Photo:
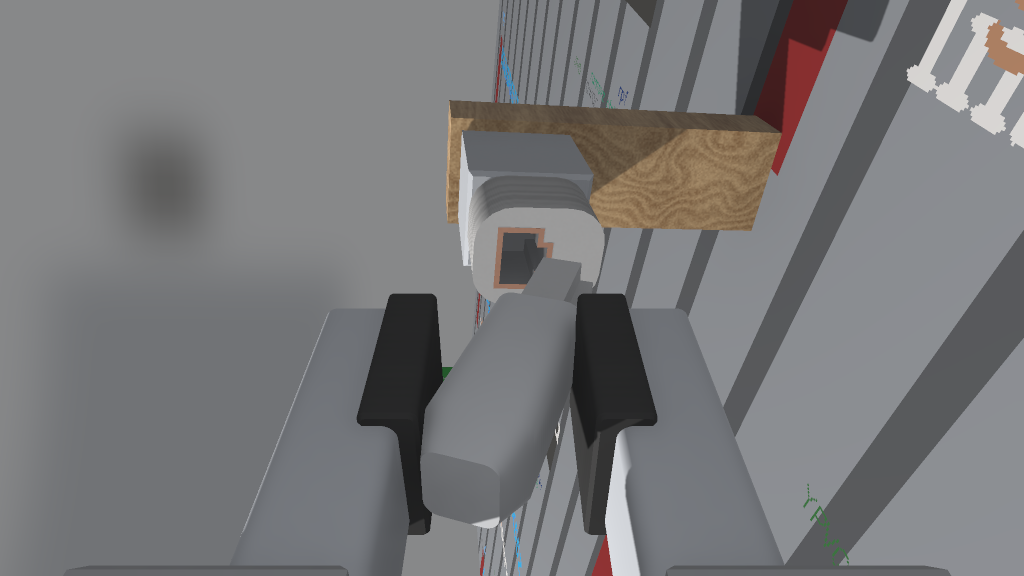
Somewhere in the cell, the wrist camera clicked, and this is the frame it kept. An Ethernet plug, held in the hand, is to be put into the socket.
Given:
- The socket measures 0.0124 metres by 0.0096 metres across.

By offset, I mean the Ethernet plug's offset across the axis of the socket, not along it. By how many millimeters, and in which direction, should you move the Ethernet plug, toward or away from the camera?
6.1 mm away from the camera
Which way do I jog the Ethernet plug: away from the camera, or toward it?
away
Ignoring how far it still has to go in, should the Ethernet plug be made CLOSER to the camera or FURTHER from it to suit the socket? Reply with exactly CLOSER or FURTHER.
FURTHER
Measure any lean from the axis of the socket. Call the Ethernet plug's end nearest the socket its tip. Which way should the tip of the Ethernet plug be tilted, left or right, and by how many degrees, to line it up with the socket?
Left, 22 degrees
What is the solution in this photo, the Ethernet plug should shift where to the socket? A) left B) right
A
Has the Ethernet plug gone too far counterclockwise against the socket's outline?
Yes
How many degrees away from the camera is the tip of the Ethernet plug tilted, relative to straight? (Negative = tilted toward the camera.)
10°
